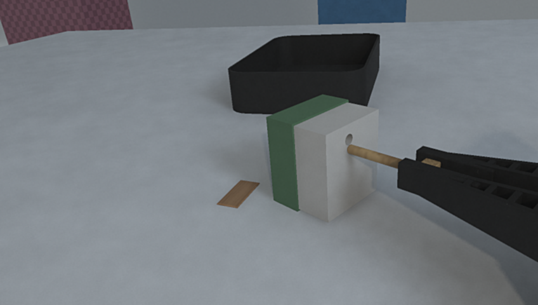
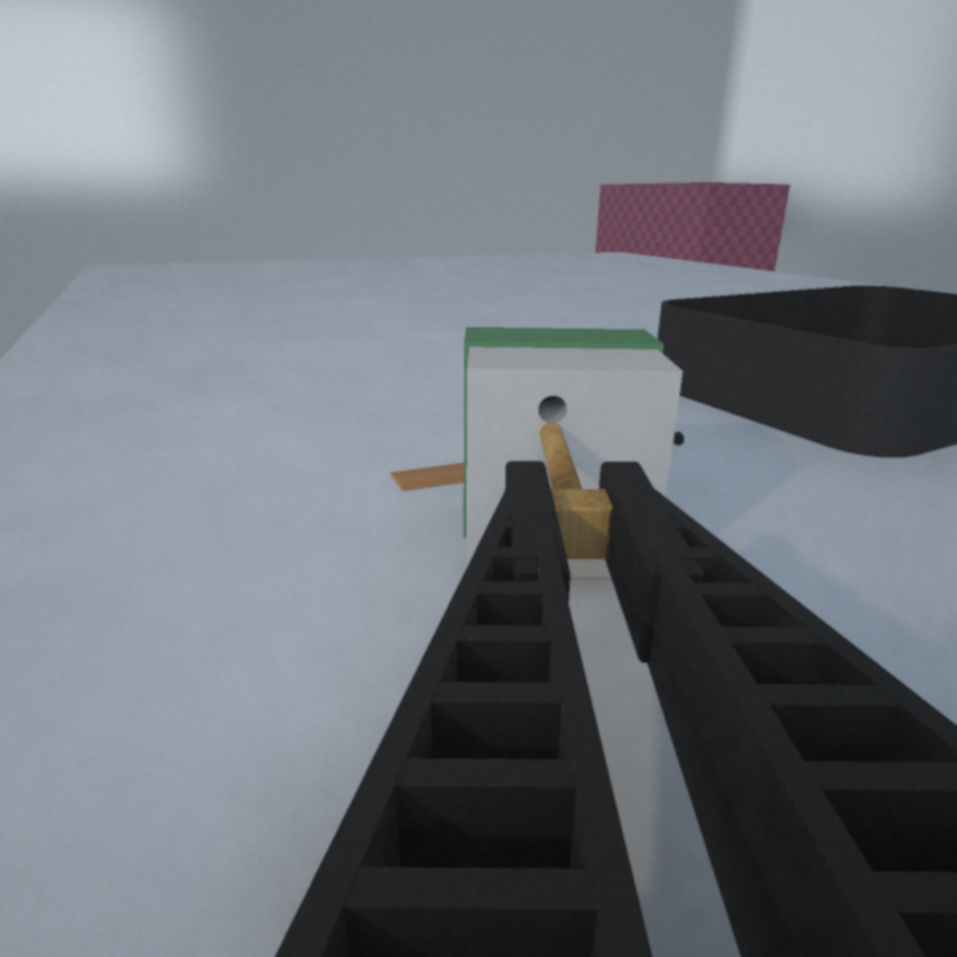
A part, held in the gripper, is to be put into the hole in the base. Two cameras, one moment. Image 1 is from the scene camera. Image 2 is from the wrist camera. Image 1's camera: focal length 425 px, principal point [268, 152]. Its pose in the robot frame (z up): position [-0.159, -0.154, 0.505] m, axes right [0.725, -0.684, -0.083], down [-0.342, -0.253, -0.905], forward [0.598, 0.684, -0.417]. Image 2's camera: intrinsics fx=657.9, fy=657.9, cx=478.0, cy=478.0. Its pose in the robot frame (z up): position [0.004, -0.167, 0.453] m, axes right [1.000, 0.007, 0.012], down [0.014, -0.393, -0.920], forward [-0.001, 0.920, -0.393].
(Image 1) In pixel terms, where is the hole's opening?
[348, 139]

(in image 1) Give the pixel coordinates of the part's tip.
[349, 148]

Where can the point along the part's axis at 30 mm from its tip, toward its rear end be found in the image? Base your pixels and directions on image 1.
[395, 162]

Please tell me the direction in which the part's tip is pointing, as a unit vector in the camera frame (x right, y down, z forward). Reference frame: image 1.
[-0.68, -0.25, 0.68]

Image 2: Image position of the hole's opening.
[552, 409]

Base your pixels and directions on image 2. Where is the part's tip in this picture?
[550, 432]

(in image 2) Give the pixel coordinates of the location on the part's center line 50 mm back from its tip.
[578, 529]

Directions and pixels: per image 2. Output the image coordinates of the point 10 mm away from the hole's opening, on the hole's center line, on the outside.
[556, 422]

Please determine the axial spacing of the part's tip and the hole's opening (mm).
0.1 mm

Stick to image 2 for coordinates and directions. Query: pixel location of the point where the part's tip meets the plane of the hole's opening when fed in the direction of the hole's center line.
[550, 431]

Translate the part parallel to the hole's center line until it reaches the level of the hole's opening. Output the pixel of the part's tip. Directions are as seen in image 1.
[348, 148]

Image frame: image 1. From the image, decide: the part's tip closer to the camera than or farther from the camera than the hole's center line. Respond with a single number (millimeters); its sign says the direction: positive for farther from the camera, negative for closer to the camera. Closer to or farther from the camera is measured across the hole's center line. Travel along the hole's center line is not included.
2.6

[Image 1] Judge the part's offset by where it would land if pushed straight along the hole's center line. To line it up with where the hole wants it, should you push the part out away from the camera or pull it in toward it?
Pull in

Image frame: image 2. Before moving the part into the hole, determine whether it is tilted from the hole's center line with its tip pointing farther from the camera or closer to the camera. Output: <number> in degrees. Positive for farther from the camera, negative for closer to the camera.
0
